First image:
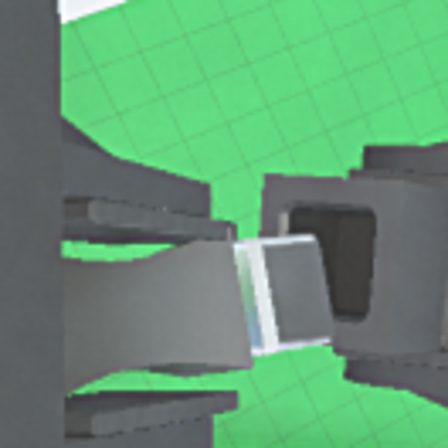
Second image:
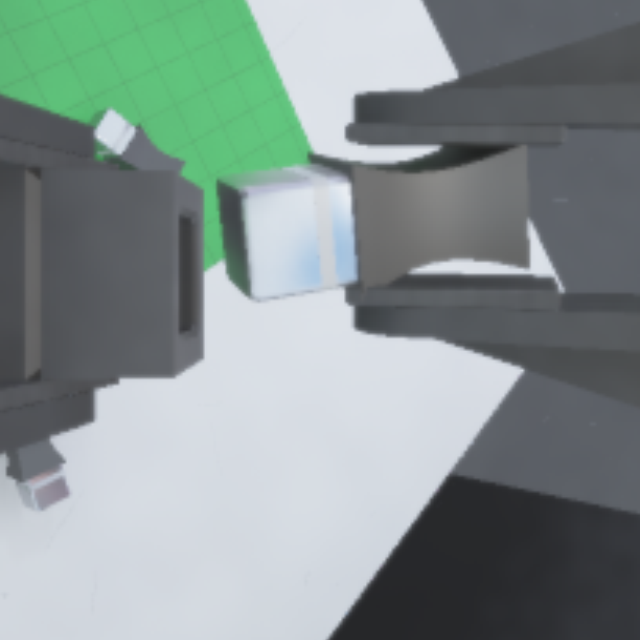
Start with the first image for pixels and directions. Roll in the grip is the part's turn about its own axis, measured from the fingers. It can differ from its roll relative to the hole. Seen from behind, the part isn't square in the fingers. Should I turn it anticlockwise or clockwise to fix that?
clockwise

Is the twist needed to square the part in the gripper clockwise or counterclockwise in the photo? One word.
clockwise

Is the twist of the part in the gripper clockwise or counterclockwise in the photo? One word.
counterclockwise

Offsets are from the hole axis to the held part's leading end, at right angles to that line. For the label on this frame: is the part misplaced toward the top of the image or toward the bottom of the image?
Bottom

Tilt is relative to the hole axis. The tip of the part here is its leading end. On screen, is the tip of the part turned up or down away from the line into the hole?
up

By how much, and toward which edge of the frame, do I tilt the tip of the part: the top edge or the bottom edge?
8° toward the bottom edge

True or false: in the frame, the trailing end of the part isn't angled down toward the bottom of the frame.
False

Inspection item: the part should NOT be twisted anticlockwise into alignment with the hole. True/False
True

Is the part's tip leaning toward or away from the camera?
It's leaning toward the camera.

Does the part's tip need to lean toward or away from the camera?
It needs to lean away from the camera.
